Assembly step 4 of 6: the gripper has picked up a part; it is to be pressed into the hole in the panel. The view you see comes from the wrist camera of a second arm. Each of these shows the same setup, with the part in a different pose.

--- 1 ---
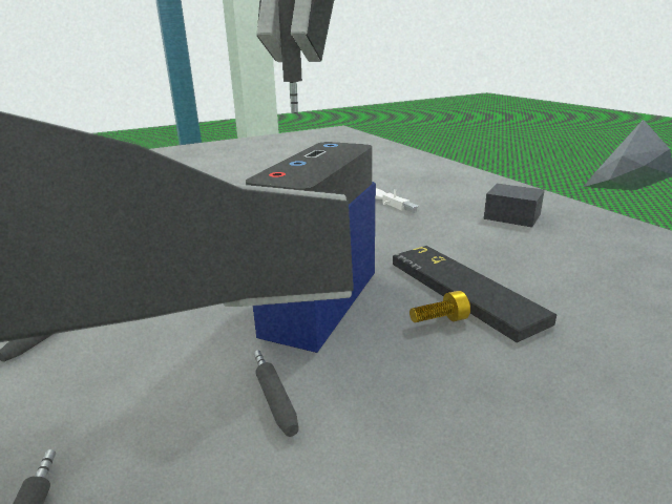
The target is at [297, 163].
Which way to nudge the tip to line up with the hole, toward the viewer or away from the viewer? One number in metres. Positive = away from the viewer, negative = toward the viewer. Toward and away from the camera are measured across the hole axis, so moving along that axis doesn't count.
0.0000
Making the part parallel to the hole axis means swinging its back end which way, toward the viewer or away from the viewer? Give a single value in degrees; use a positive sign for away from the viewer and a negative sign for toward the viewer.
0

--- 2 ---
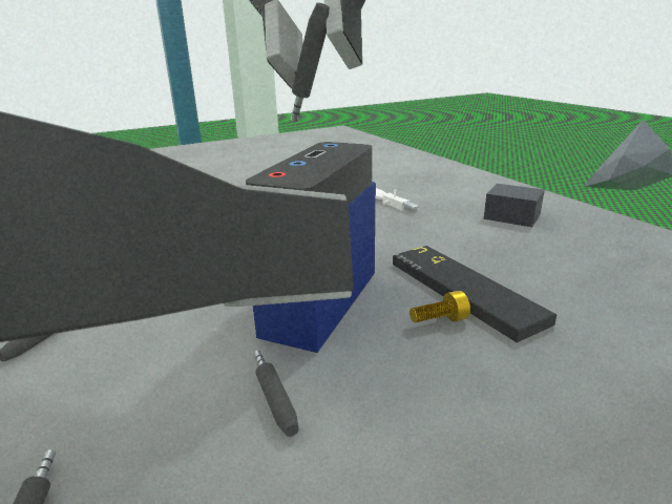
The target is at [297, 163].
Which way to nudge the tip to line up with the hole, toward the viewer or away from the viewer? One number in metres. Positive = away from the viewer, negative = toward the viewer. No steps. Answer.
-0.0029
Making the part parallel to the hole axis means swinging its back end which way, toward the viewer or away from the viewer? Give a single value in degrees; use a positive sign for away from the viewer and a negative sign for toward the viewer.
18

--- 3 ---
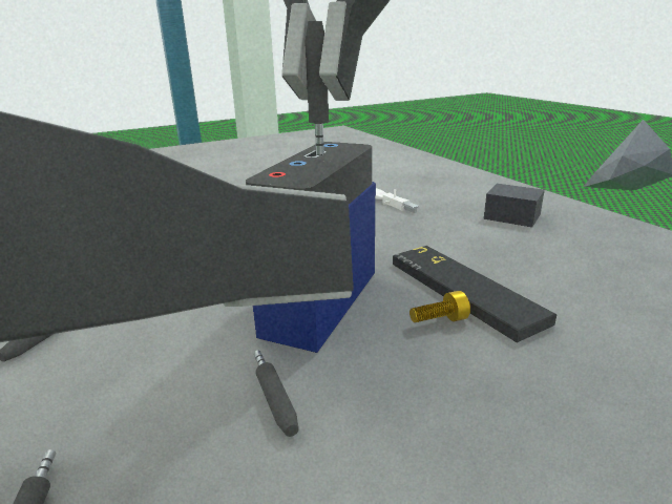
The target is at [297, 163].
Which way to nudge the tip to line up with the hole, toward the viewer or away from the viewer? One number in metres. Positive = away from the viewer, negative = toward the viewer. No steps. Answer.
0.0234
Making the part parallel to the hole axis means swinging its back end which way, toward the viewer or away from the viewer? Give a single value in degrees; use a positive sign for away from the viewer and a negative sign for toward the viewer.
0

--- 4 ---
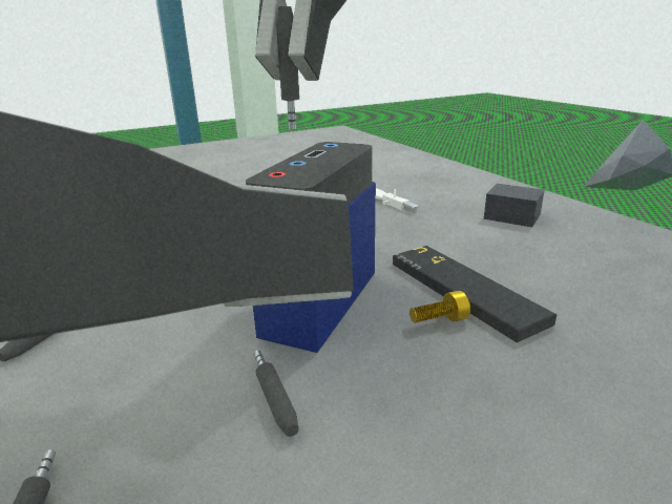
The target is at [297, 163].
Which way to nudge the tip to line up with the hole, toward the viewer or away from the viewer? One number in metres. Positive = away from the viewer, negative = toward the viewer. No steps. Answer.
-0.0019
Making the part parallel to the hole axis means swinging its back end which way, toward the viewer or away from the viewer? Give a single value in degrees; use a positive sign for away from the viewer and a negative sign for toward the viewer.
0

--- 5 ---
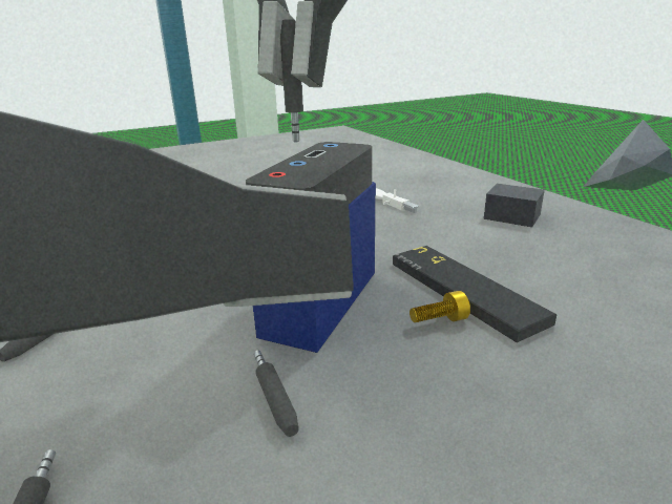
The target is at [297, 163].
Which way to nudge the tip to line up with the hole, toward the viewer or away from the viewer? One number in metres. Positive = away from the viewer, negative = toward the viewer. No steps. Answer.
0.0001
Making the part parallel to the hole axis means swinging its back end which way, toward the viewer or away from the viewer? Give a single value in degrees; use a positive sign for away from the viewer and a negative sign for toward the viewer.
0
